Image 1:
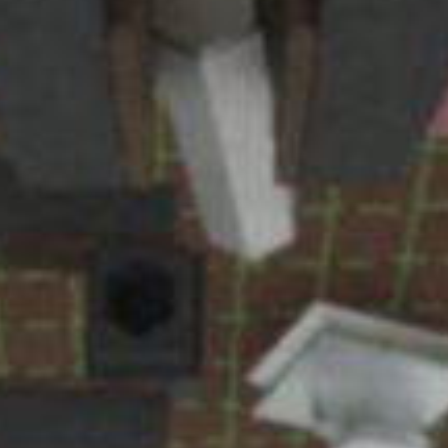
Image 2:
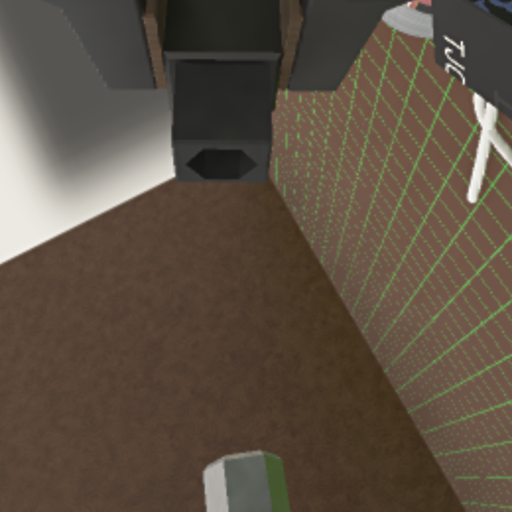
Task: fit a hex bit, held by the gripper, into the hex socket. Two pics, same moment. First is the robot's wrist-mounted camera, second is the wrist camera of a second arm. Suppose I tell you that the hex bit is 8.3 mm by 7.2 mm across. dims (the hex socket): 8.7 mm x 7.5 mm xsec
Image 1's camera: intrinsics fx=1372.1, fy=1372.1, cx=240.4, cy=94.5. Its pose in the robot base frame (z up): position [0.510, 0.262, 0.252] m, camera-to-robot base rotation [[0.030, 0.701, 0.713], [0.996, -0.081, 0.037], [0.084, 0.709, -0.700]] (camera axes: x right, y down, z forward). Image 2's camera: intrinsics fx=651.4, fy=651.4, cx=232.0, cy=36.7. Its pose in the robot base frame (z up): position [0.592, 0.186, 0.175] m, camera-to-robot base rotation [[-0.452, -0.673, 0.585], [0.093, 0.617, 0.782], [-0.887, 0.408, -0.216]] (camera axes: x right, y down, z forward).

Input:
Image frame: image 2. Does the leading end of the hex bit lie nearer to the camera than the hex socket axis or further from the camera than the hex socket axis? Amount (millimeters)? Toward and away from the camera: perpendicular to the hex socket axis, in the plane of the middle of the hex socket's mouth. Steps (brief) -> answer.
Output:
Tip at [242, 459], hex socket at [221, 164]
Gap along the axis ≈ 28.3 mm
Pushed straight in, it lands at [239, 204]
Its miss has a component of 40.1 px further from the camera
Scale that way ≈ 3.53 px/mm
Offset = 40.1 / 3.53 = 11.4 mm
So: 11.4 mm further
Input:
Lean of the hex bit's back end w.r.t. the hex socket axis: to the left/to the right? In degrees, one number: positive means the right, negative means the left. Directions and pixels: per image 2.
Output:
8
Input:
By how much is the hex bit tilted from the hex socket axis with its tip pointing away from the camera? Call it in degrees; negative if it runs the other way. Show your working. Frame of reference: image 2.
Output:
If it were straight, the hex bit would be seen about 85° from end-on
It's seen about 79° from end-on
Its back end leans 85 - 79 = 6° nearer to the camera, so its tip points further from the camera
So: 6
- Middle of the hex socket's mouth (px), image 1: [138, 297]
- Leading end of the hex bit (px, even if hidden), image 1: [251, 218]
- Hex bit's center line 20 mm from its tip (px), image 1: [230, 123]
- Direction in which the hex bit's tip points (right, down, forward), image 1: [0.08, 0.43, 0.90]
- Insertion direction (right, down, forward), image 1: [-0.01, 0.30, 0.95]
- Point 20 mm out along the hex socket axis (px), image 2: [220, 347]
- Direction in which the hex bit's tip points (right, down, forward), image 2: [-0.13, -0.71, 0.69]
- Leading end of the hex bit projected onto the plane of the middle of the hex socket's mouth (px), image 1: [247, 277]
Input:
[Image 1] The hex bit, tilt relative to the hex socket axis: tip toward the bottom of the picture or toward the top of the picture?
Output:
Down
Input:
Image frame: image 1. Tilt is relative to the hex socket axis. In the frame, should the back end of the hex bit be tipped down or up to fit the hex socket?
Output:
down
